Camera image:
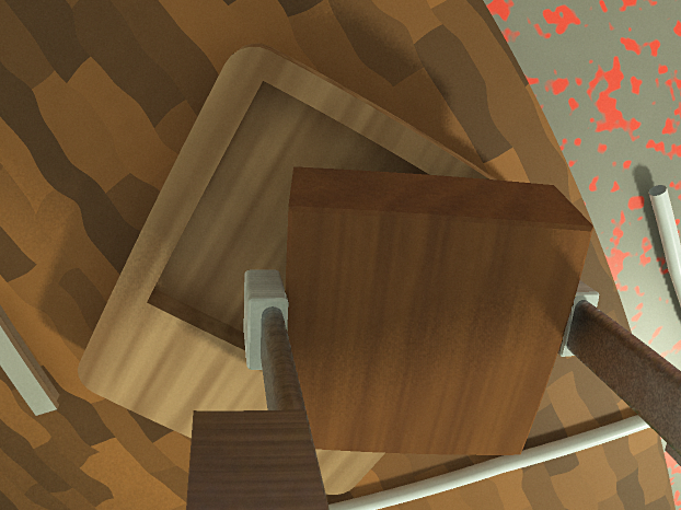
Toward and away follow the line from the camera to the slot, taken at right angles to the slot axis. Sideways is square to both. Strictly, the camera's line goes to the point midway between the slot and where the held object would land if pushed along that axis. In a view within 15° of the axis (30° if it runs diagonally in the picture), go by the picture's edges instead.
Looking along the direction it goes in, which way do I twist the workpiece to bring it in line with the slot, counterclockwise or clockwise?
Twist it 27° clockwise.
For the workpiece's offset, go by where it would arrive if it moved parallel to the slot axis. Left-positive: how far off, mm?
-19.6 mm
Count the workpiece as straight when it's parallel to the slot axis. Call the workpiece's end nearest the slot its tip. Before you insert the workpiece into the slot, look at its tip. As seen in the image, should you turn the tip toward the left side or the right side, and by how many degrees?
The left side, 4 degrees
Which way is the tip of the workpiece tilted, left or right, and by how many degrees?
Right, 4 degrees
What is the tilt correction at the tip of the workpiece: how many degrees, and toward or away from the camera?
2° away from the camera
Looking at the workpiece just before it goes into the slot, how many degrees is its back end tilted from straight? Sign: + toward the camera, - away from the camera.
-2°
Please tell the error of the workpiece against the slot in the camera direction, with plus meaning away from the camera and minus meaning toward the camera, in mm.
+13.6 mm
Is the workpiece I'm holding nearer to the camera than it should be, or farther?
It's farther than it should be.
